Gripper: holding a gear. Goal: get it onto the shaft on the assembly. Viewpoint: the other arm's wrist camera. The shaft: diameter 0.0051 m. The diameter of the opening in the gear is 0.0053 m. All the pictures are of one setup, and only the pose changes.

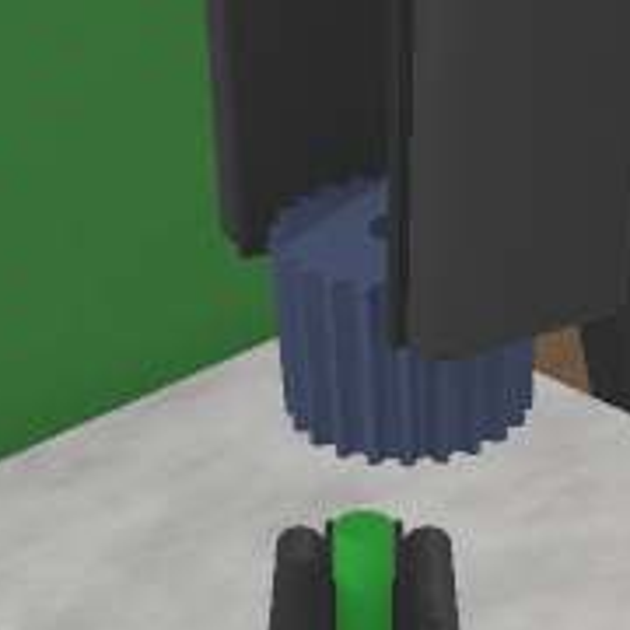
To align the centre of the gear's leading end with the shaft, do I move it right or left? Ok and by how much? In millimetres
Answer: Left, 3.6 mm

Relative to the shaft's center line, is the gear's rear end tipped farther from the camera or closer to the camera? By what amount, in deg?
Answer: Closer, 6°

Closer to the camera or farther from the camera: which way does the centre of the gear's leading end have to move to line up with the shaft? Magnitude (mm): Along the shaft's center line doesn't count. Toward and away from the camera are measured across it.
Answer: Closer, 2.6 mm

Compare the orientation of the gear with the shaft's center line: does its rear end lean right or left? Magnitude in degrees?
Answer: Left, 3°
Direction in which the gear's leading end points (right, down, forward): [0.05, 0.74, 0.67]

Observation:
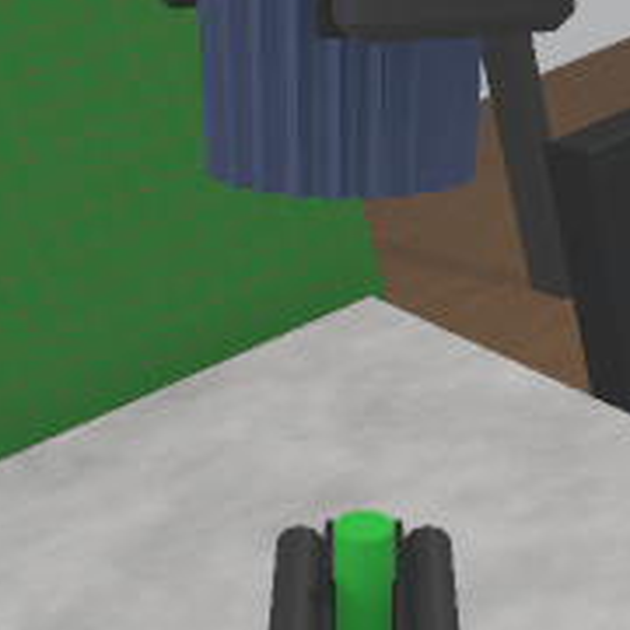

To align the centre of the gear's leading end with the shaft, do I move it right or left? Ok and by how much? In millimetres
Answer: Right, 1.7 mm

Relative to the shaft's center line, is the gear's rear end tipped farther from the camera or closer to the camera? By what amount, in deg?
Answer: Farther, 5°

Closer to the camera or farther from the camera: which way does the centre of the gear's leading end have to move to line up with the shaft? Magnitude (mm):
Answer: Closer, 4.9 mm

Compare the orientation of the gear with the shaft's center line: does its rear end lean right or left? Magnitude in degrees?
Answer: Right, 1°
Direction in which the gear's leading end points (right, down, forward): [-0.01, 0.86, 0.52]

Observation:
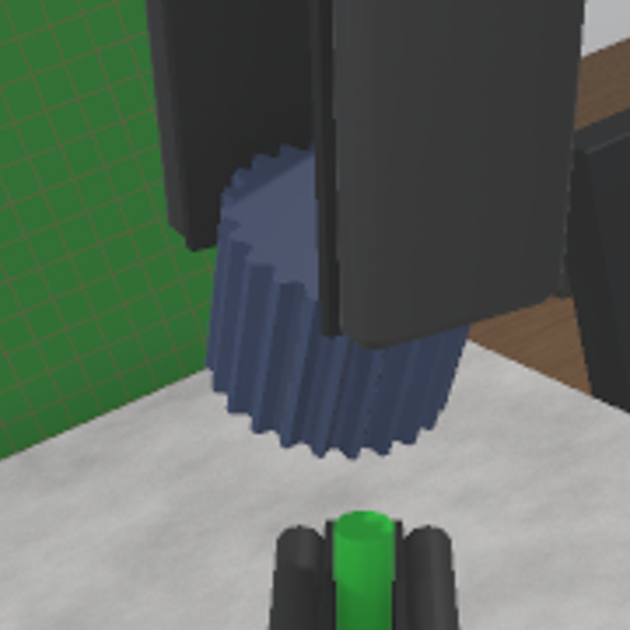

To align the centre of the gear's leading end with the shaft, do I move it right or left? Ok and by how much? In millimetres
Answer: Right, 2.9 mm

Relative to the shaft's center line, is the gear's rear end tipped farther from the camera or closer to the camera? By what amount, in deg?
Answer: Closer, 17°

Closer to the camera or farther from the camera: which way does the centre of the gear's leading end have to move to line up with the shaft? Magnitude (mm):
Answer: Closer, 4.7 mm

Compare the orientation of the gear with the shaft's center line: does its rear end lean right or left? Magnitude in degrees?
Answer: Right, 10°
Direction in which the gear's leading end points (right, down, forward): [-0.18, 0.59, 0.79]

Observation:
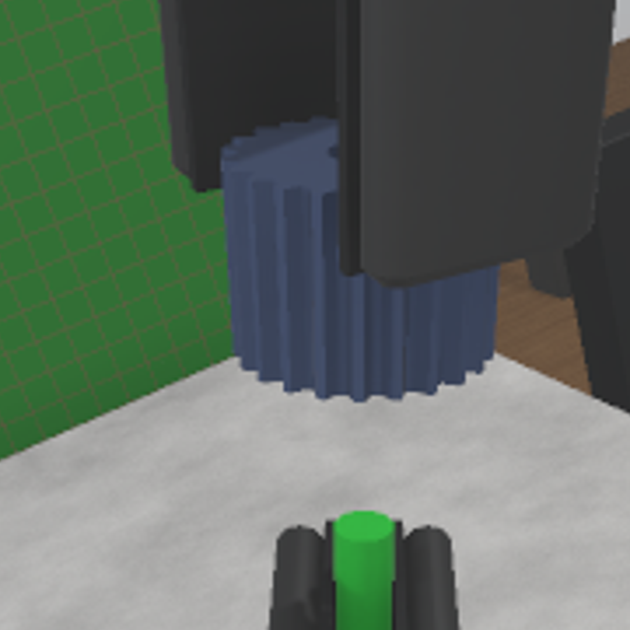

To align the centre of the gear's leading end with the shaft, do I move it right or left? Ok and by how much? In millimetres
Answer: 0.0 mm

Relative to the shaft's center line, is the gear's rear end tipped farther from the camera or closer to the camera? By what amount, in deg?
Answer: 0°

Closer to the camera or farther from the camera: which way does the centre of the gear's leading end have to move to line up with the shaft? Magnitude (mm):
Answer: 0.0 mm

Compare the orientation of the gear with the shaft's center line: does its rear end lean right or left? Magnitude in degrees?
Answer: 0°
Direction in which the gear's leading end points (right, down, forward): [0.00, 0.81, 0.59]

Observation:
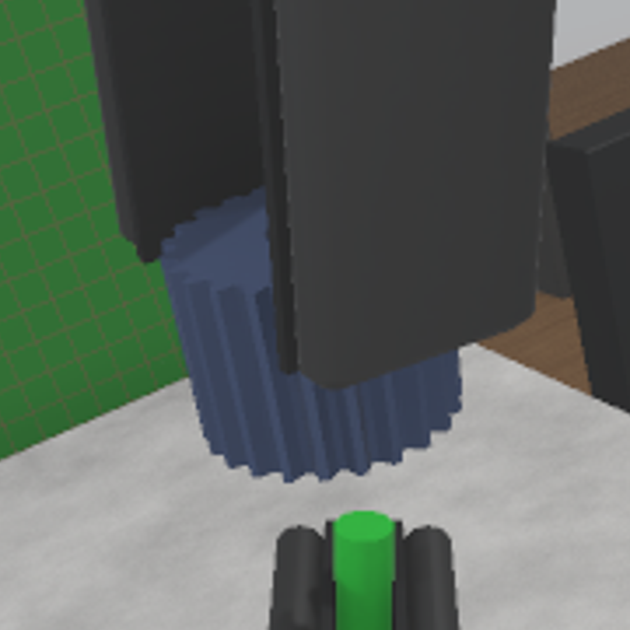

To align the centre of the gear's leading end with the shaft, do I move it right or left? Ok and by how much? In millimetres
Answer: Right, 2.5 mm

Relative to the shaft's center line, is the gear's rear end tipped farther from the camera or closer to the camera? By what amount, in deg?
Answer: Closer, 3°

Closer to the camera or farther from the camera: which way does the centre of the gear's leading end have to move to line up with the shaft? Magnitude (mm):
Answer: Farther, 3.1 mm

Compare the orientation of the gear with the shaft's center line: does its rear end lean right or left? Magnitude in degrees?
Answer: Left, 8°
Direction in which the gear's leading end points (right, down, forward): [0.13, 0.76, 0.63]

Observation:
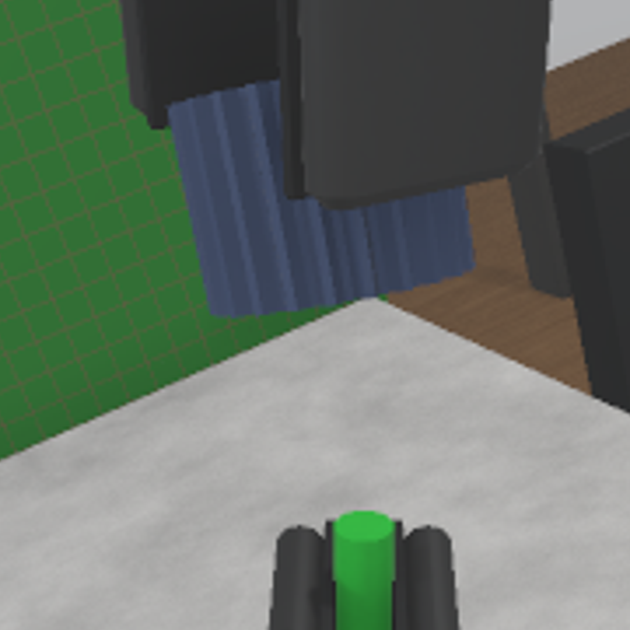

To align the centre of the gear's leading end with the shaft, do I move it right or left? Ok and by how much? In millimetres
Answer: Right, 1.6 mm

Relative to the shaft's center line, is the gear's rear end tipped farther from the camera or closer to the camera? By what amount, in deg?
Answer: Farther, 16°

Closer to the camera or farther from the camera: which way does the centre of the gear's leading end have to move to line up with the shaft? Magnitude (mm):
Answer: Farther, 0.1 mm

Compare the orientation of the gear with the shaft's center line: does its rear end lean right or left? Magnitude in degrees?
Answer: Left, 10°
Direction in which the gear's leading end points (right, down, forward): [0.17, 0.92, 0.35]

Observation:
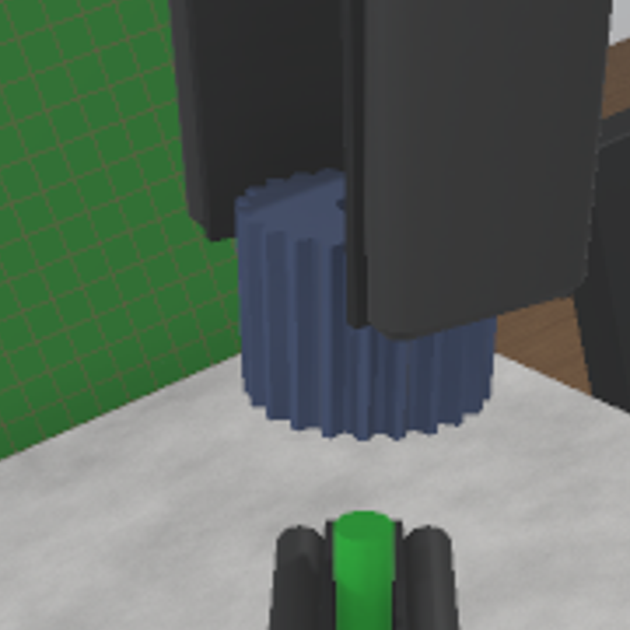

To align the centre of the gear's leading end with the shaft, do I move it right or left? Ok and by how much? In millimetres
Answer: Left, 0.3 mm

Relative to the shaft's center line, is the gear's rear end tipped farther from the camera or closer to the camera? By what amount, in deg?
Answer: Farther, 1°

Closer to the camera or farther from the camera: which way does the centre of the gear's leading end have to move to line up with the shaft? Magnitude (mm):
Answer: Closer, 2.8 mm

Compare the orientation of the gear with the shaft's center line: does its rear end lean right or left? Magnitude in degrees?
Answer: Right, 1°
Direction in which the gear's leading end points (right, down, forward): [-0.02, 0.82, 0.58]
